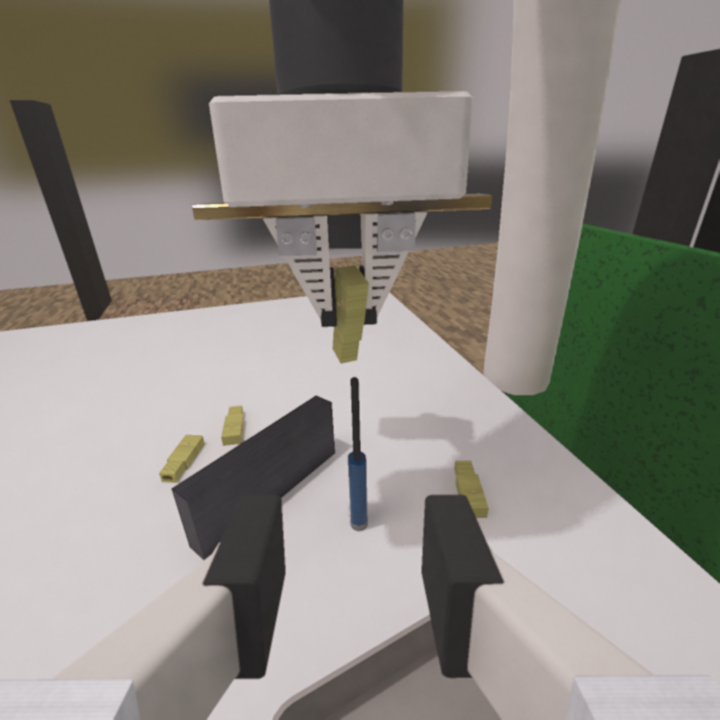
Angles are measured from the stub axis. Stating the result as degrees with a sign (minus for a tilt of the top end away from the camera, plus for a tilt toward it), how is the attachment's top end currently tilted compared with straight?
+15°
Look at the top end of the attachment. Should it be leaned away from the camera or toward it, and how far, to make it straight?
Away from the camera, 15 degrees
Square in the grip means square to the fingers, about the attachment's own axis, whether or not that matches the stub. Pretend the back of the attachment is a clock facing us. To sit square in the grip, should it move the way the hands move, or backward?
It should move the way the hands move, 18°.
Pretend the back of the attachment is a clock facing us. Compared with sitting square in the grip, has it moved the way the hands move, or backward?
It has moved backward, 18°.
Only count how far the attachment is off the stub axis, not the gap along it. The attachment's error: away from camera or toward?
Toward the camera.
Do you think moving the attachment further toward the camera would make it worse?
Yes
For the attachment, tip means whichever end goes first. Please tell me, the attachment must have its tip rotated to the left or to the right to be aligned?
To the right.
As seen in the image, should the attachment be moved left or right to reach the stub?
Right
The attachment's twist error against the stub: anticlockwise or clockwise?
The twist error is anticlockwise.
